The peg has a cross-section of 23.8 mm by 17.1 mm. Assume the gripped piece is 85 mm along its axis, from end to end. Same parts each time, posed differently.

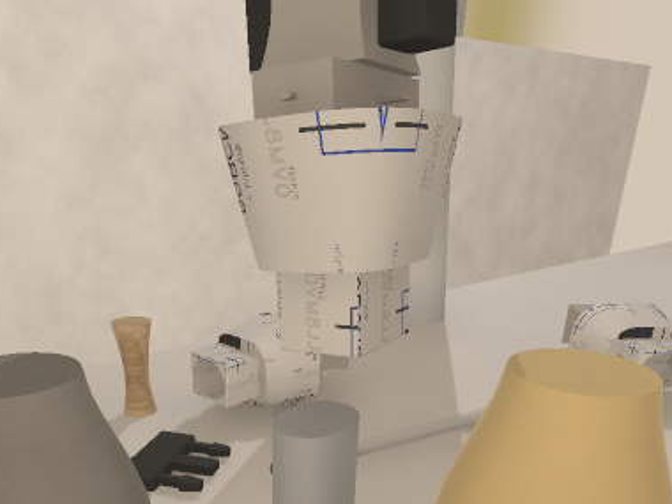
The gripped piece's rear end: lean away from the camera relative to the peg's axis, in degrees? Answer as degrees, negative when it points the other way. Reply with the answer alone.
4
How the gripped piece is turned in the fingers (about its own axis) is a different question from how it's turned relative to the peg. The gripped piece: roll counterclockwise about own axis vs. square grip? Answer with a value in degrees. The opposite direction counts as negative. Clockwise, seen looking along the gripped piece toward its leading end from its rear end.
7
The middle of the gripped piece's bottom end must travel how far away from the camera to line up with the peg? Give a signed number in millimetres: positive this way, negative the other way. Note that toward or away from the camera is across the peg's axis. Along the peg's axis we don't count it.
-10.4
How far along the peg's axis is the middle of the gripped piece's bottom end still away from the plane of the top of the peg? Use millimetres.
16.5 mm

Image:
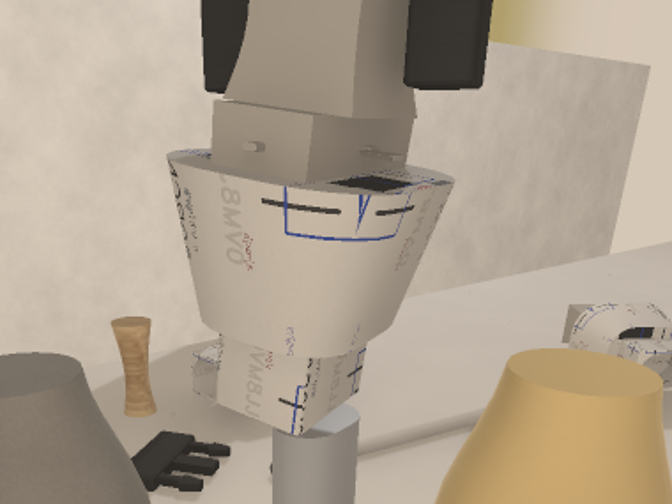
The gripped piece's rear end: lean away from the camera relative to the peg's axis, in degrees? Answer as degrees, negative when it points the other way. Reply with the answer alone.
-5
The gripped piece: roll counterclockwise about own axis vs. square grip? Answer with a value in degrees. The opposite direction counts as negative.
-7
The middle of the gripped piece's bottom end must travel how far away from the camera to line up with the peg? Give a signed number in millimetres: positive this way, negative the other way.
9.2
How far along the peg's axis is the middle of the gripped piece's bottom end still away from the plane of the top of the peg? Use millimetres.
9.4 mm

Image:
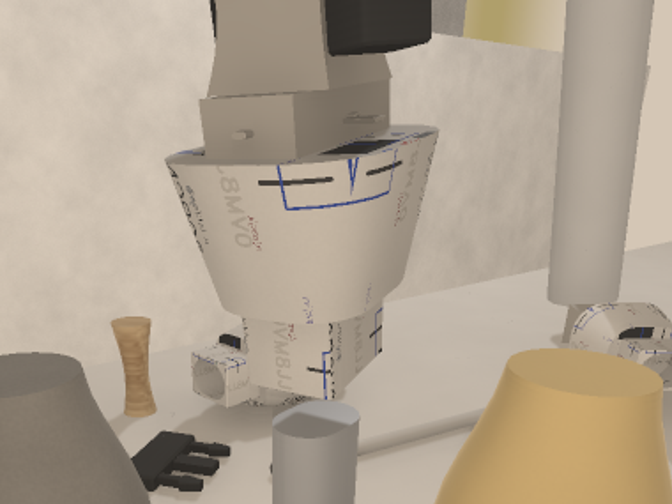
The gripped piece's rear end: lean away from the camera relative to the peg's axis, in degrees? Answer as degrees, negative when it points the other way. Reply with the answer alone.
-6
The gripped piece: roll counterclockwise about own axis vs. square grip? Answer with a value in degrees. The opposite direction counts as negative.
29
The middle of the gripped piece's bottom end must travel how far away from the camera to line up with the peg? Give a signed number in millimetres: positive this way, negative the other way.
0.0
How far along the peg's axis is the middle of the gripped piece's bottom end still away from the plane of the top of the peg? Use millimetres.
13.3 mm
